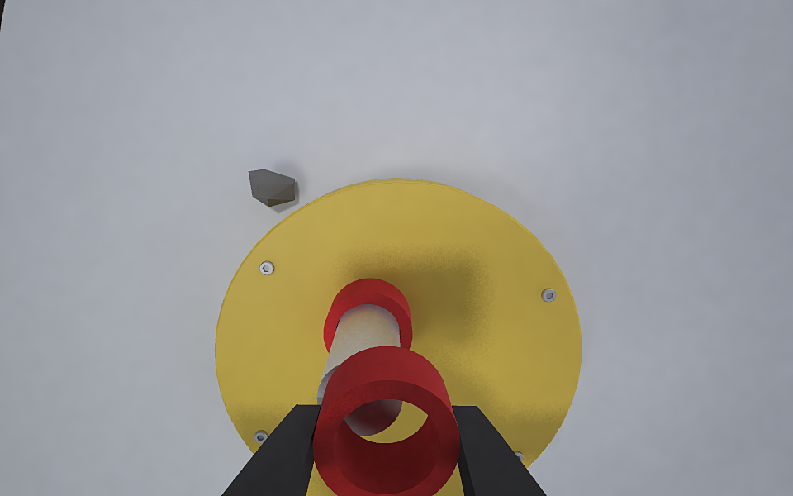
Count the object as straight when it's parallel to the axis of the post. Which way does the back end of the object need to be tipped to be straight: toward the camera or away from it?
The back end needs to be tipped away from the camera.

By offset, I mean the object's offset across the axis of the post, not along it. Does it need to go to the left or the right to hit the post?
left
